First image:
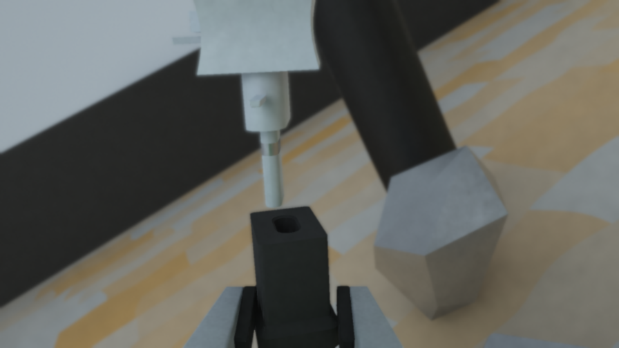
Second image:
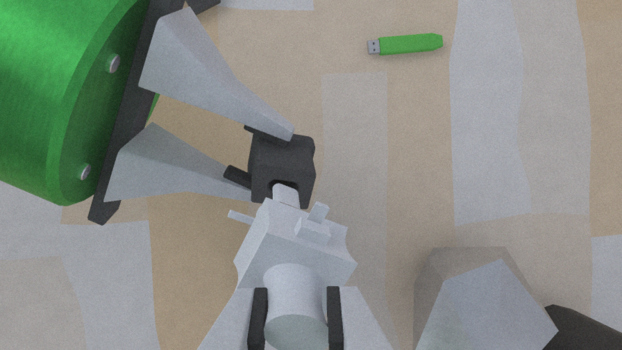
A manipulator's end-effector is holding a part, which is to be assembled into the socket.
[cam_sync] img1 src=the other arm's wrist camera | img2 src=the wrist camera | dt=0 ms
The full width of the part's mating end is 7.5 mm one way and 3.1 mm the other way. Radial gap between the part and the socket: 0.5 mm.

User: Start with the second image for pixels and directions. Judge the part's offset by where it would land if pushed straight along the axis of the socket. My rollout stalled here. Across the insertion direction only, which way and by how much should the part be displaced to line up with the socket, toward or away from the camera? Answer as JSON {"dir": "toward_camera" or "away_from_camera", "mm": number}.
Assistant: {"dir": "away_from_camera", "mm": 2}

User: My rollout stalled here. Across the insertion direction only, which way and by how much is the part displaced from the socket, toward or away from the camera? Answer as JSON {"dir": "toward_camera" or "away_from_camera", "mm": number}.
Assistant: {"dir": "toward_camera", "mm": 2}

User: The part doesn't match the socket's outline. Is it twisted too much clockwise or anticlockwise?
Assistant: clockwise

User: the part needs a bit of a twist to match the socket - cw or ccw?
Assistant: ccw

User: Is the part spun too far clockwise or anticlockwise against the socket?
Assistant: clockwise

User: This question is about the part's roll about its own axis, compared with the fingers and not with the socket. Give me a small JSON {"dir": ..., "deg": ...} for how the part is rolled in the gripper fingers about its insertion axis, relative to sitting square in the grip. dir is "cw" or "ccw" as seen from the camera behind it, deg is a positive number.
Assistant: {"dir": "cw", "deg": 27}

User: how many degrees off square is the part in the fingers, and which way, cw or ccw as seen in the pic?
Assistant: 27° cw

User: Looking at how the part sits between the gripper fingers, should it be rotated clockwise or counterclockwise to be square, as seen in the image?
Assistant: Counterclockwise
